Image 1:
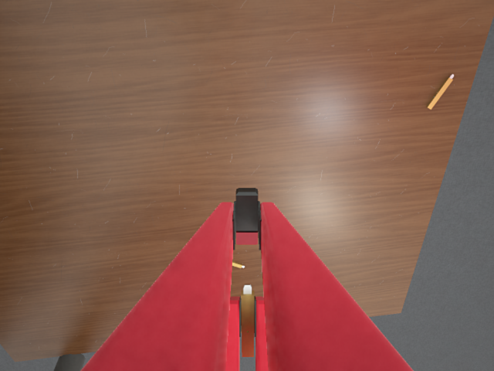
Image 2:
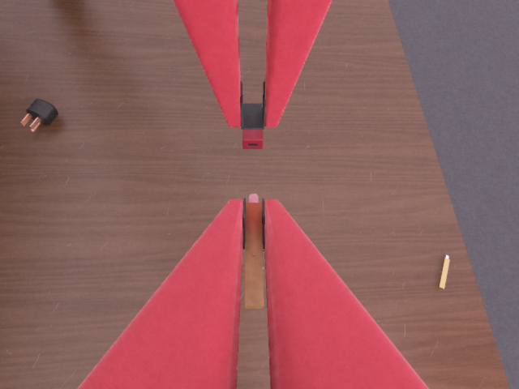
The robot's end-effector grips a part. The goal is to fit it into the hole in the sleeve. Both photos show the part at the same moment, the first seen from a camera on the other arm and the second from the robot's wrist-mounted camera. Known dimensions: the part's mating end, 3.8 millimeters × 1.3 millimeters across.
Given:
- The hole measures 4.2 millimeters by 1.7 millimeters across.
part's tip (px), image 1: (247,284)
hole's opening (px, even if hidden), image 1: (247,240)
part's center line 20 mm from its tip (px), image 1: (247,317)
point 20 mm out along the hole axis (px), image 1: (247,278)
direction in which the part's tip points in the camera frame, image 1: [0.00, -0.93, -0.37]
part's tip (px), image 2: (253,194)
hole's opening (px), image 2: (252,144)
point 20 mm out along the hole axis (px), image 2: (252,182)
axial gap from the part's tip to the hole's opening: 24.9 mm
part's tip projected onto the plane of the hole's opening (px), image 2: (253,147)
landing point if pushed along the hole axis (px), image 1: (247,238)
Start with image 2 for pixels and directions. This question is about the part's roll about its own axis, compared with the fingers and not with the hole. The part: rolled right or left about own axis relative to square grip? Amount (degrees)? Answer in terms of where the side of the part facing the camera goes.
Can't tell exactly from this view: probably between 24° left and 16° right. A closer look or another angle would help.
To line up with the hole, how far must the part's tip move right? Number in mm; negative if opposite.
-0.3
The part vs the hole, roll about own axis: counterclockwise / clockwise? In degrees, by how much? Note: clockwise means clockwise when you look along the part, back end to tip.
Can't tell exactly from this view: probably between 17° clockwise and 23° counterclockwise. I'd look again from closer, or from another side.
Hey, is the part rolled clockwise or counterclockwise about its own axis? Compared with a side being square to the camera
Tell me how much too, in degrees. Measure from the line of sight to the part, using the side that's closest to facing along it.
Unclear from this view: somewhere between 6° clockwise and 35° counterclockwise. I'd look again from closer, or from another side.
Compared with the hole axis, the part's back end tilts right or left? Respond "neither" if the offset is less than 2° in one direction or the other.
neither
